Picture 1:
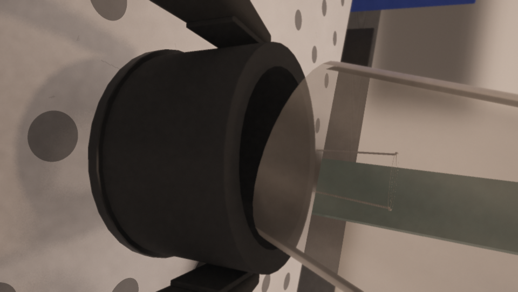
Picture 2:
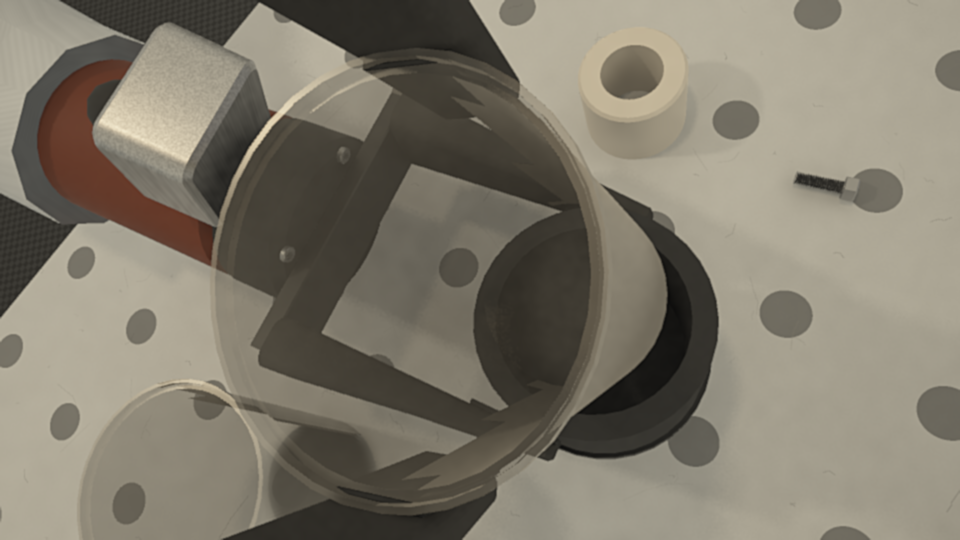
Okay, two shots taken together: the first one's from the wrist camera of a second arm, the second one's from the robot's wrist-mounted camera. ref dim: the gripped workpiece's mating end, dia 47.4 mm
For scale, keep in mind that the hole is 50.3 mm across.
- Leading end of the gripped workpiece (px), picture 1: [309, 154]
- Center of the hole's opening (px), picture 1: [282, 157]
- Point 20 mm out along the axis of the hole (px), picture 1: [355, 160]
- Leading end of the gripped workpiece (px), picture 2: [568, 294]
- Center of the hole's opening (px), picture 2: [590, 316]
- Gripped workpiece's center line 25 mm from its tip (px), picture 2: [534, 291]
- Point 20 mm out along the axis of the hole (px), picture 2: [583, 291]
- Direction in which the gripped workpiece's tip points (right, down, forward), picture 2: [0.42, 0.06, 0.91]
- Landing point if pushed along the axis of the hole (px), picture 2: [572, 305]
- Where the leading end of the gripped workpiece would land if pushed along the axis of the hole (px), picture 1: [275, 153]
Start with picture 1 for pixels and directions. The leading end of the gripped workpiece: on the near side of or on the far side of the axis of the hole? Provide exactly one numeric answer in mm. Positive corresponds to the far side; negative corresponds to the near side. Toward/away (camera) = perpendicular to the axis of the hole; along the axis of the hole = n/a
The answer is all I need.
-5
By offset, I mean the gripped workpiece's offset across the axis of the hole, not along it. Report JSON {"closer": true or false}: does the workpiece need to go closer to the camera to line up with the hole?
{"closer": false}
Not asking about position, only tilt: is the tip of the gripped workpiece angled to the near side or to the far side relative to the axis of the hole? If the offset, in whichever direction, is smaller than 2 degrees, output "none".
Far side
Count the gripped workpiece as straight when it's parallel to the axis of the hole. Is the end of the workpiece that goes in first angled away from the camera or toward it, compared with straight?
away
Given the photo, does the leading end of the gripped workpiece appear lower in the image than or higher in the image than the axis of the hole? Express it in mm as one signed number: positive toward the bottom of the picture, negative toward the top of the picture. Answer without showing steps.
-1
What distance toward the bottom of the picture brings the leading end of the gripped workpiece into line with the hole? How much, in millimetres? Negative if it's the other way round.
1
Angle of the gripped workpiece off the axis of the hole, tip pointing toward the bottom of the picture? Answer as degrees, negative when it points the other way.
-19.0
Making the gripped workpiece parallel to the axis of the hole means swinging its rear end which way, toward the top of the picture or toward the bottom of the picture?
Up
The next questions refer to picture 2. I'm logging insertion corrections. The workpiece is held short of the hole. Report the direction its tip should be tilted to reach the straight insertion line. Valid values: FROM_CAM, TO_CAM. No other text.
TO_CAM
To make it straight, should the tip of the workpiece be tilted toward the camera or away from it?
The tip should be tilted 12.7° toward the camera.
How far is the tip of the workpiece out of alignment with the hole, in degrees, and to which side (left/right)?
14.8 degrees, right
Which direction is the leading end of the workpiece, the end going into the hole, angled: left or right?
right
